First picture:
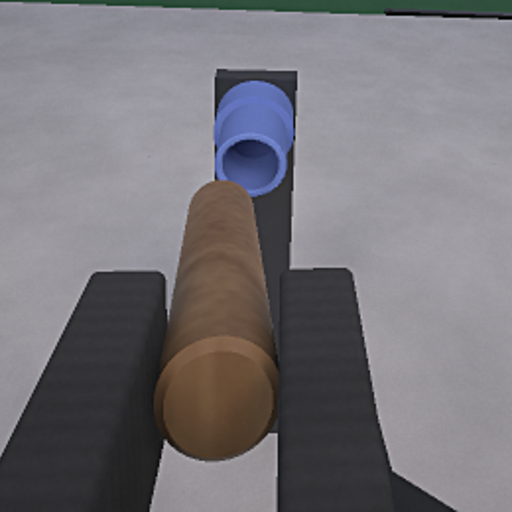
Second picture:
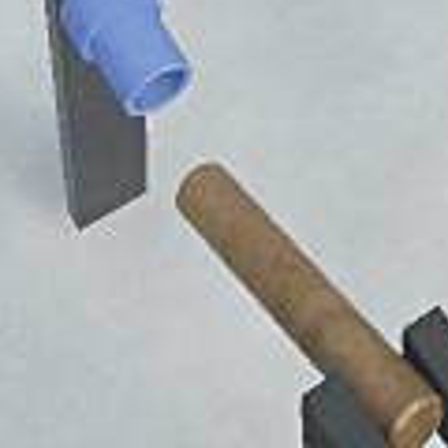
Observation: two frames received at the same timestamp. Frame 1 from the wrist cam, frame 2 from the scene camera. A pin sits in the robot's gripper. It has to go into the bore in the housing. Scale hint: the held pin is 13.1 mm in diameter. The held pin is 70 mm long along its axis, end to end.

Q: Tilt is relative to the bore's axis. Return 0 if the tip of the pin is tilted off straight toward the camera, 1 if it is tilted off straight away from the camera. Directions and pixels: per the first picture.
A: 1
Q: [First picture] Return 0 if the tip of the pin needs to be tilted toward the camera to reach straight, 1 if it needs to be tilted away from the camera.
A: 0
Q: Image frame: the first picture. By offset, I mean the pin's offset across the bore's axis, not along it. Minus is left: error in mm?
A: -5.2 mm
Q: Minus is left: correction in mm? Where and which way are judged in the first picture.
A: 5.2 mm
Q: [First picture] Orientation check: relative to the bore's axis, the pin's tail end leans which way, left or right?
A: right
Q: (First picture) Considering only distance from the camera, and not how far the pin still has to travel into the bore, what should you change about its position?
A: Move it farther from the camera
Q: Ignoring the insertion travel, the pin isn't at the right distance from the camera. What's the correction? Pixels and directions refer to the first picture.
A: Move it farther from the camera.
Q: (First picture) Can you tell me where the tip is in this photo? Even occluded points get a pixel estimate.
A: (221, 210)
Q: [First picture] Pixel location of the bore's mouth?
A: (250, 166)
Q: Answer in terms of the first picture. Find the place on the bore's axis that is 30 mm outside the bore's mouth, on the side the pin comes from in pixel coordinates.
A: (242, 241)
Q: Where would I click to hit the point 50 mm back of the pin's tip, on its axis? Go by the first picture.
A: (219, 318)
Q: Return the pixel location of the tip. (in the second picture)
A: (198, 185)
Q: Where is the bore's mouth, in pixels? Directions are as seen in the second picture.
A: (160, 91)
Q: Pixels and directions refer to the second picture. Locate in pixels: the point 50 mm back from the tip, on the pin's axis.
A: (348, 352)
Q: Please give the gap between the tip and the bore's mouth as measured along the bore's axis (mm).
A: 24.2 mm
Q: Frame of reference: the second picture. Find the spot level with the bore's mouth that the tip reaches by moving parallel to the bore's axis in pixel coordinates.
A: (141, 93)
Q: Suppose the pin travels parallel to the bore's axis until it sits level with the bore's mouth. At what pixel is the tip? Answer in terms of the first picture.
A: (230, 153)
